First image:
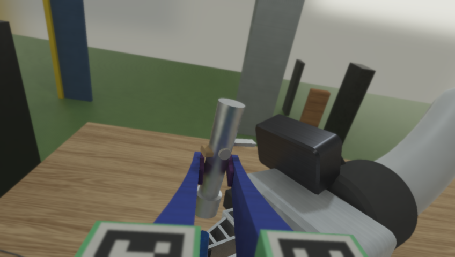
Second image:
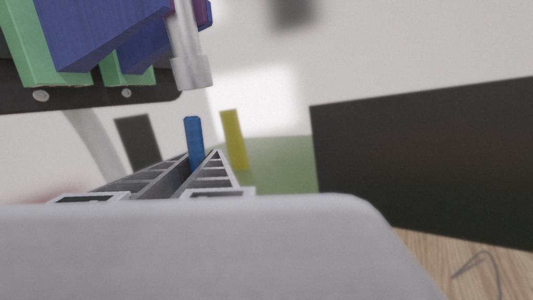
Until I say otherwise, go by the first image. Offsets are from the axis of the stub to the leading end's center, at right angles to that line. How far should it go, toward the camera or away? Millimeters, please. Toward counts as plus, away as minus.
+4.2 mm
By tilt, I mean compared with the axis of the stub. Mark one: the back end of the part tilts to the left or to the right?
right
